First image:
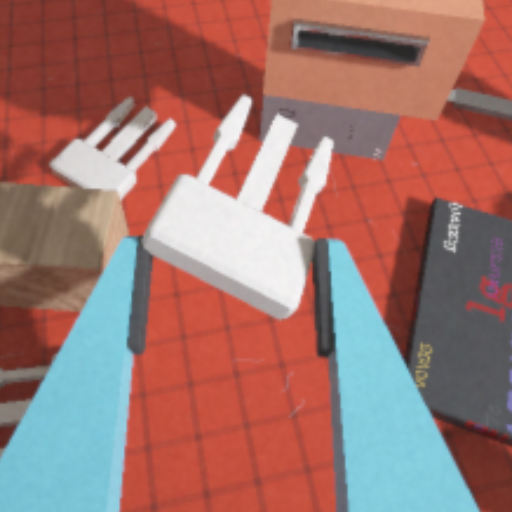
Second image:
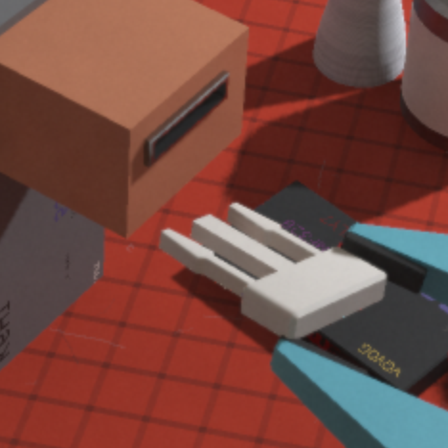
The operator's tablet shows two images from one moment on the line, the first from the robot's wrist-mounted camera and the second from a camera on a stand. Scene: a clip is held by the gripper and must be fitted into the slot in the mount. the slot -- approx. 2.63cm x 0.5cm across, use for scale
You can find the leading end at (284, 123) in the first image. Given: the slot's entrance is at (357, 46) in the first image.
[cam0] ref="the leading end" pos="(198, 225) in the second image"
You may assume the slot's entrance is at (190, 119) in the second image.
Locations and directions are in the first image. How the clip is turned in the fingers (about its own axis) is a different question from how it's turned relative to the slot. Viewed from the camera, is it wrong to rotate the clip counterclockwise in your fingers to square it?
No
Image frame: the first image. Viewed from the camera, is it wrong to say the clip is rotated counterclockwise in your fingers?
Yes
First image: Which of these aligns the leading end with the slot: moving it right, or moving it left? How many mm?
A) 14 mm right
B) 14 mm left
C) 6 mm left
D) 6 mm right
A
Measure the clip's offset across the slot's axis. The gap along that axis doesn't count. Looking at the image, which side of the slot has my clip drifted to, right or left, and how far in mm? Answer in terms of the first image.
Left, 14 mm
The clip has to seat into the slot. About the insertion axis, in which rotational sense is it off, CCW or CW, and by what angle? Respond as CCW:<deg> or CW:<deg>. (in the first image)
CW:15
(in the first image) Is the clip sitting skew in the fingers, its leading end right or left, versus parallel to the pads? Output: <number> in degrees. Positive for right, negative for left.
19
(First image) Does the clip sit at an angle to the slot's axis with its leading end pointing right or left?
right
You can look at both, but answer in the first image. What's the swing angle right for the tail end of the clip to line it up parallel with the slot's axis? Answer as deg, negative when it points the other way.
10
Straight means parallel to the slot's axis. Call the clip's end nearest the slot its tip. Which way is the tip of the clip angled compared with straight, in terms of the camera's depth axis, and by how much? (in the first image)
Away from the camera, 9°
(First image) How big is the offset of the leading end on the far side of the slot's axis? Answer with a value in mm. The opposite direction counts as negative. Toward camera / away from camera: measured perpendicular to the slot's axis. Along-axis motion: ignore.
14
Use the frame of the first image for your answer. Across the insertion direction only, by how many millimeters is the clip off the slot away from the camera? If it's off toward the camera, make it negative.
+14 mm
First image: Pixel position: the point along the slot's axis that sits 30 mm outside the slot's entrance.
(349, 158)
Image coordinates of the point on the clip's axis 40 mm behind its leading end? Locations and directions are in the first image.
(221, 266)
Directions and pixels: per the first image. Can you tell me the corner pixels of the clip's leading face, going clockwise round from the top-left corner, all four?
(242, 94), (333, 141), (326, 152), (236, 106)
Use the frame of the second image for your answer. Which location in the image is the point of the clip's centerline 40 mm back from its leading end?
(332, 303)
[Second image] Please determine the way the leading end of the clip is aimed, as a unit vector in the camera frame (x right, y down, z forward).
[-0.78, -0.32, 0.54]
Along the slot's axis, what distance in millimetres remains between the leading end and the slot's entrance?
12 mm
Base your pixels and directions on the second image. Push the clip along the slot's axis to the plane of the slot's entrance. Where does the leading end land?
(152, 201)
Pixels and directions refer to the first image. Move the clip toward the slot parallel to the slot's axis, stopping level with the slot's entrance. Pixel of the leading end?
(291, 83)
